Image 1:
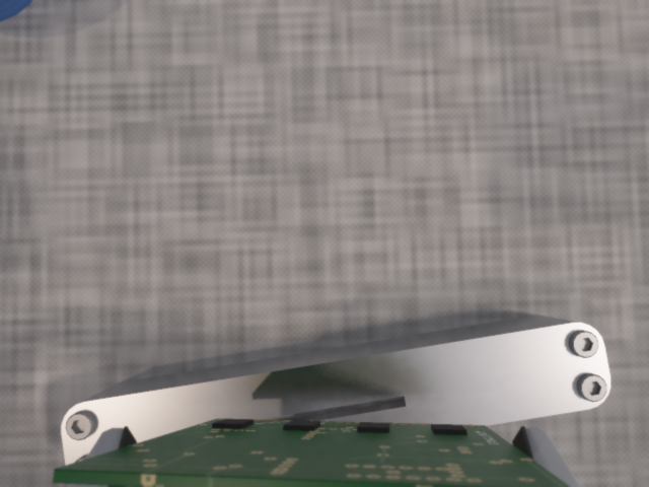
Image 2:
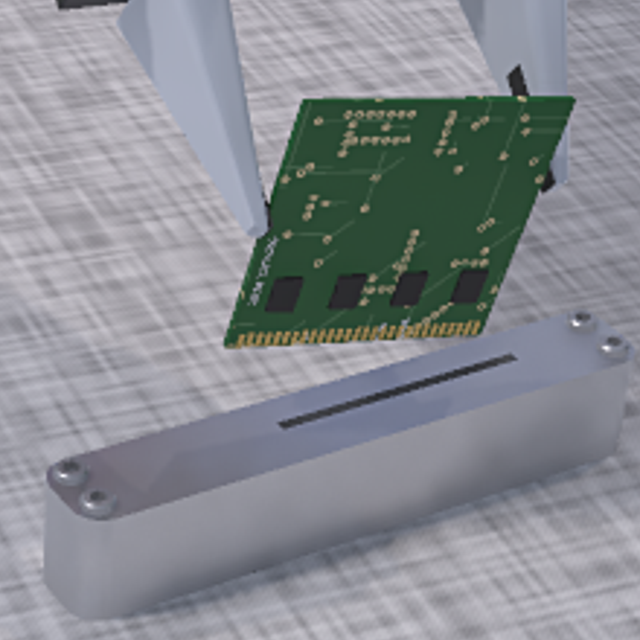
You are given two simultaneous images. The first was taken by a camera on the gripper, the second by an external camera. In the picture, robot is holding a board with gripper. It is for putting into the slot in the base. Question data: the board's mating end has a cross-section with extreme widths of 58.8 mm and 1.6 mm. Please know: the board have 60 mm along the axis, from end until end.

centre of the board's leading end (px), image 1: (346, 425)

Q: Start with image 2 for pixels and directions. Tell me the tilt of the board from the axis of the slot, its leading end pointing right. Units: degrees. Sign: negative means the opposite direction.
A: -11

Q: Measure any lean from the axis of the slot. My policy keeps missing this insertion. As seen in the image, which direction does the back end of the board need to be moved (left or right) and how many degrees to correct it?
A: Left, 11 degrees

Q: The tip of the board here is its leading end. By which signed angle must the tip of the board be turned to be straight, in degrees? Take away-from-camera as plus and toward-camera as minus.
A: -4°

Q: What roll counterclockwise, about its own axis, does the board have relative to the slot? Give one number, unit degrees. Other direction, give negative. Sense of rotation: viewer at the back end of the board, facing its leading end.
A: -9

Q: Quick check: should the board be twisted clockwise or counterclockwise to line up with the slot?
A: counterclockwise
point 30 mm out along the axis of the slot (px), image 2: (415, 268)

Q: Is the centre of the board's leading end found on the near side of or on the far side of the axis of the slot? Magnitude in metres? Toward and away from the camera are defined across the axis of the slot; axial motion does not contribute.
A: near side, 0.010 m

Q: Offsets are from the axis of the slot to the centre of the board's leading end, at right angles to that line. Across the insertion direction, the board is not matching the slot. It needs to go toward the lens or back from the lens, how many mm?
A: Back from the lens, 10 mm.
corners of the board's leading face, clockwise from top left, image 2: (226, 344), (473, 331), (476, 336), (229, 349)

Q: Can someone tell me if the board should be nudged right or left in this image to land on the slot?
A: It should be nudged right.

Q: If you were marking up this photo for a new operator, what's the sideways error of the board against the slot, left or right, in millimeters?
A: Left, 11 mm
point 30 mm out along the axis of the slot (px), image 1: (277, 461)
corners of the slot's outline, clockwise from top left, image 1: (169, 434), (404, 395), (406, 406), (170, 444)
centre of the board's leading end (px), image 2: (354, 340)
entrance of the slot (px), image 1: (287, 420)
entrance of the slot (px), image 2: (400, 390)
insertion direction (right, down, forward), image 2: [-0.06, 0.82, 0.56]
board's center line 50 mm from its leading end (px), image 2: (427, 142)
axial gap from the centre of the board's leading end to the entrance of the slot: 0.017 m
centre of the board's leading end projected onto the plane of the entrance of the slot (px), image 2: (346, 410)
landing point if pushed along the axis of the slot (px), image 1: (343, 405)
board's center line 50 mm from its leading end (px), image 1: (311, 469)
